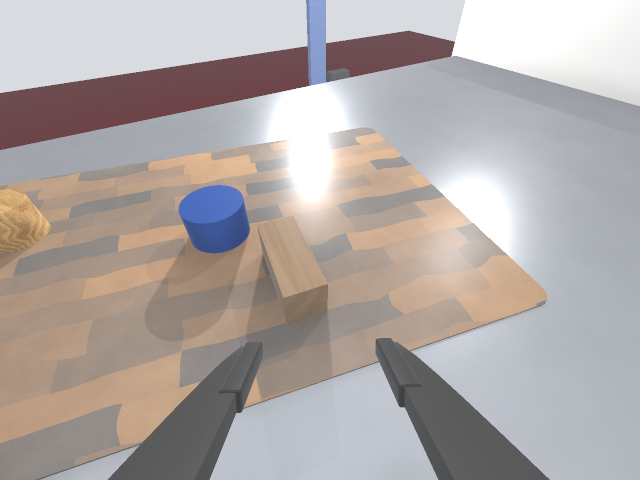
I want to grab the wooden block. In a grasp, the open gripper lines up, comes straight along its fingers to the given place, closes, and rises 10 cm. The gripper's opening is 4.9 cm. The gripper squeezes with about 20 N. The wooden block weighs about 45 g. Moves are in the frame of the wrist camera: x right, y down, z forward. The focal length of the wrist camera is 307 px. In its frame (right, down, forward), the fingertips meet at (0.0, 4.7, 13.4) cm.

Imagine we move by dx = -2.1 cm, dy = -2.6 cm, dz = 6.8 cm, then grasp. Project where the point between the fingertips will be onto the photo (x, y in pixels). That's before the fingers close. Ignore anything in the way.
(288, 271)

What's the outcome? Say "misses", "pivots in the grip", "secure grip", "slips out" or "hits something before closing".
misses

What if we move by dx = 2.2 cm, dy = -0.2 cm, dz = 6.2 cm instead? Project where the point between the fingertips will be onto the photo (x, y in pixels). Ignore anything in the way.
(353, 311)

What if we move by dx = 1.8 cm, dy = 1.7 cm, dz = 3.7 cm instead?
(352, 354)

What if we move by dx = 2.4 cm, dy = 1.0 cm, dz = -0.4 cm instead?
(376, 376)

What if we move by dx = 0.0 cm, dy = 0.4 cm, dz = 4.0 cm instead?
(319, 329)

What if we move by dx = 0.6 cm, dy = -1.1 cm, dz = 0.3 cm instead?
(332, 321)

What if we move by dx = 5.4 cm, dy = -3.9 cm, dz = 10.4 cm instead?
(389, 250)

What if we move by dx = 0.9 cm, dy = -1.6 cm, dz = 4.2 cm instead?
(334, 294)
